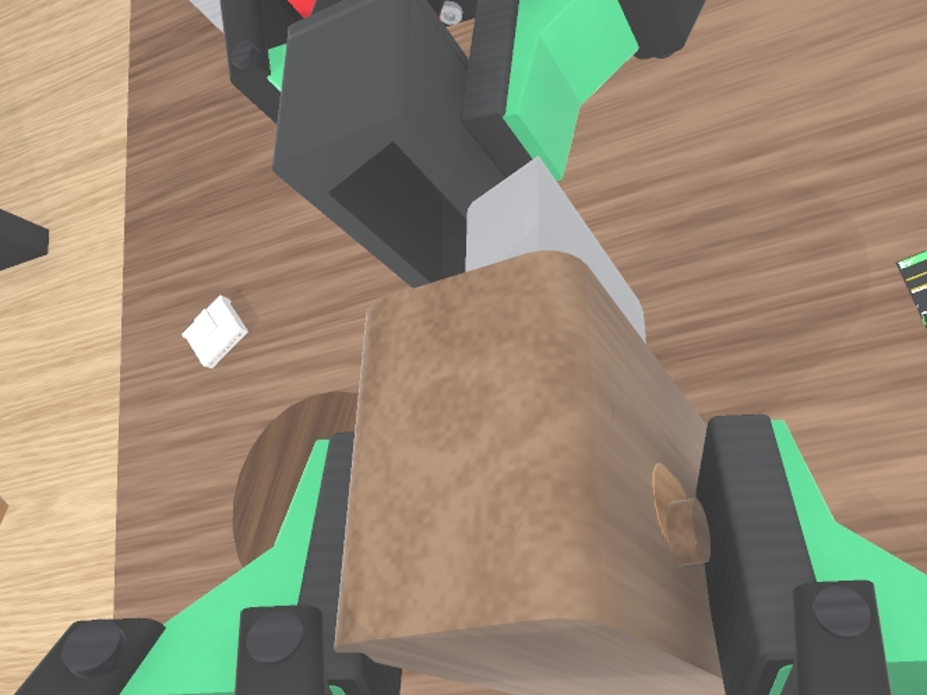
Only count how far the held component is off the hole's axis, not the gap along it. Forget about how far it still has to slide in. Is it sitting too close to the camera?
Yes
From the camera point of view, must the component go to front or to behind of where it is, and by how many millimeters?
To behind, 9.6 mm
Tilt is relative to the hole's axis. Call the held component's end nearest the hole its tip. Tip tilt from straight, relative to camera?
3° away from the camera.
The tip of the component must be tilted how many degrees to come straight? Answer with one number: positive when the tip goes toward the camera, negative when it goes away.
+3°
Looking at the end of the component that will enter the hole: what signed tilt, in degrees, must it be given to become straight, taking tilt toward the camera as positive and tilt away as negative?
3°
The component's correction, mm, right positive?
-17.3 mm
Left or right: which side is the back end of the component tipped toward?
Left
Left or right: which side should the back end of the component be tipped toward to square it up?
Right
